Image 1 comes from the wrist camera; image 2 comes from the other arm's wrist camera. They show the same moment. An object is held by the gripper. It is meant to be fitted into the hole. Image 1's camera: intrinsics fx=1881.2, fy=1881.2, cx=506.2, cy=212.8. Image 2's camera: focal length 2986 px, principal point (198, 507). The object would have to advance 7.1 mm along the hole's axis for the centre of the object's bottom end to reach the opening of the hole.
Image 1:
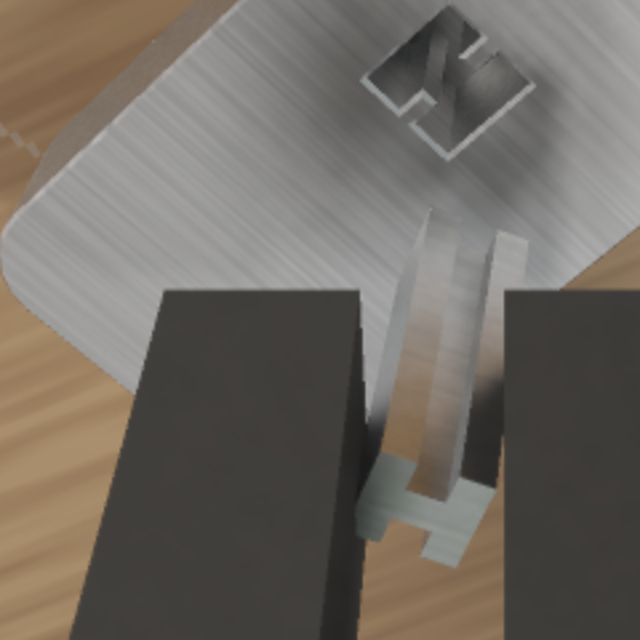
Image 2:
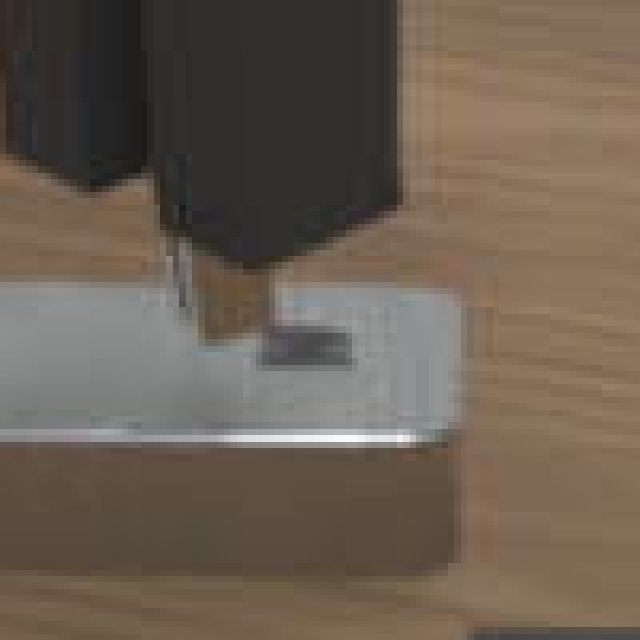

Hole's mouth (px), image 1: (447, 82)
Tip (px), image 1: (462, 261)
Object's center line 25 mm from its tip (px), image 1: (422, 491)
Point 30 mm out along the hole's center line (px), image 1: (417, 285)
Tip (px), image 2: (226, 321)
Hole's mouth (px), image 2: (306, 347)
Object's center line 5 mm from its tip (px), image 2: (218, 275)
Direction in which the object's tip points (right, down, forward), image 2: [0.15, 0.85, 0.50]
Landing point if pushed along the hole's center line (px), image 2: (228, 388)
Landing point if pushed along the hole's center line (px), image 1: (467, 215)
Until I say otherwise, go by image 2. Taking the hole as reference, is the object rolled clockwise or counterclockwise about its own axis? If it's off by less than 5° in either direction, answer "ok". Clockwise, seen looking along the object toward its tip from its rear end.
Counterclockwise
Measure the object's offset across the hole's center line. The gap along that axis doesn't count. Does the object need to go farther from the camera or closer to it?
Farther from the camera, by 9 mm.
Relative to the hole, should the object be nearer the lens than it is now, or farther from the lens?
Farther
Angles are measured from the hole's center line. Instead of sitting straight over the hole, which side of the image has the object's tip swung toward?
Right
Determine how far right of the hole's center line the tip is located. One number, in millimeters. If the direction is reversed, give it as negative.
-8
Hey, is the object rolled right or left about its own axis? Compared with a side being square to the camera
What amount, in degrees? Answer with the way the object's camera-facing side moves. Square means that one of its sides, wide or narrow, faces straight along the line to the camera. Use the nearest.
Unclear from this view: somewhere between 3° right and 40° right. I'd look again from closer, or from another side.
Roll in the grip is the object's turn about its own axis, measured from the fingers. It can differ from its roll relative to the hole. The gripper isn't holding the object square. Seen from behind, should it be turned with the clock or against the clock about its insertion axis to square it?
It should be turned against the clock.
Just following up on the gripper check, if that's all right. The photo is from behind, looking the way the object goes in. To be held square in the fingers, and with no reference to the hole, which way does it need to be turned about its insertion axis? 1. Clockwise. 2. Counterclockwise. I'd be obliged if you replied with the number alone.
2
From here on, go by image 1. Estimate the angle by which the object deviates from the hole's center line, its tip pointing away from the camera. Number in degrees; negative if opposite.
-7
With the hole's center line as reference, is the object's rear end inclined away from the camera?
Yes
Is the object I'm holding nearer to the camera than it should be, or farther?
It's farther than it should be.
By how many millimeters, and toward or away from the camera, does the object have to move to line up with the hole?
11 mm toward the camera.
